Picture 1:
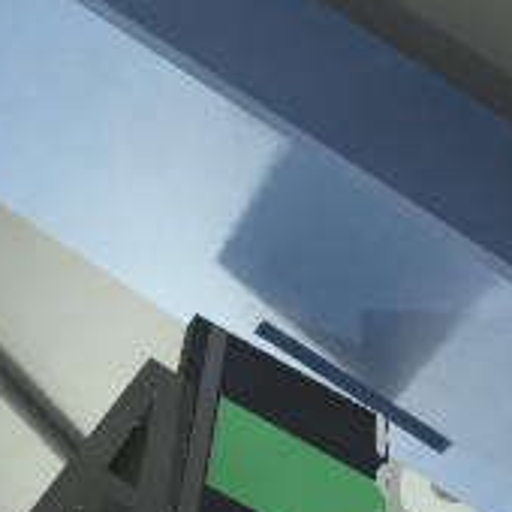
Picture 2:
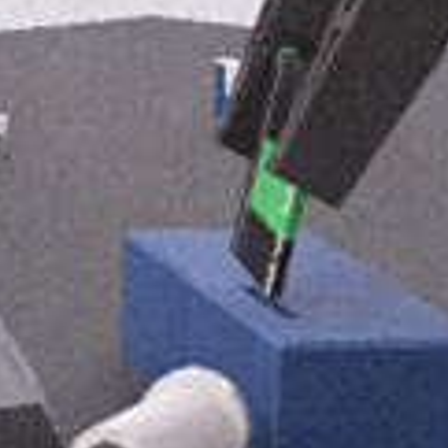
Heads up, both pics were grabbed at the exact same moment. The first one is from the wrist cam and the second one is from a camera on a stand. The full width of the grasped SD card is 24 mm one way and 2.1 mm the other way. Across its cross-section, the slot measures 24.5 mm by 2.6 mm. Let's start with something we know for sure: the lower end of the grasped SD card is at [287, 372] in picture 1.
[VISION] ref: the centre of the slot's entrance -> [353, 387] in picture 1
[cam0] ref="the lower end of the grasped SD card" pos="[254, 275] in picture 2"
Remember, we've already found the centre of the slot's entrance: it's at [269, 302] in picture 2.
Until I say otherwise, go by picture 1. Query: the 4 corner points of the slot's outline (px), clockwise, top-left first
[263, 319], [454, 442], [442, 454], [252, 332]

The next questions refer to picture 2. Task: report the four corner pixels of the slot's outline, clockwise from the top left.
[239, 287], [255, 286], [301, 318], [284, 318]

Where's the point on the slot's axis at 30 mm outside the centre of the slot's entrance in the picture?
[278, 97]

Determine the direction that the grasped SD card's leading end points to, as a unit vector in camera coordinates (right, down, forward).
[-0.22, 0.88, 0.41]

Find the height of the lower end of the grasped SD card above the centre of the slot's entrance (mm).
2.7

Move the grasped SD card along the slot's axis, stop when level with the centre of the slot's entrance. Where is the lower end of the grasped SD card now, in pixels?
[253, 293]

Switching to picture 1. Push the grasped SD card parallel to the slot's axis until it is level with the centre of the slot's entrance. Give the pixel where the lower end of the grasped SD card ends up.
[294, 351]

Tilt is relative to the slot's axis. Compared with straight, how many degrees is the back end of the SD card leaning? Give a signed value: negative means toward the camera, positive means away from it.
-8°

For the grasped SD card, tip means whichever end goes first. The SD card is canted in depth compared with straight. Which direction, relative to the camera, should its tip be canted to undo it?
Toward the camera

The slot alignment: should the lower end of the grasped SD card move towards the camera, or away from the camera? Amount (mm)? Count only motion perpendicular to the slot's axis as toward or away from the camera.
2.0 mm away

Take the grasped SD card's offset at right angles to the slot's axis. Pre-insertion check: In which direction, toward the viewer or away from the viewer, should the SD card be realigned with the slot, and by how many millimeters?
Away from the viewer, 2.0 mm
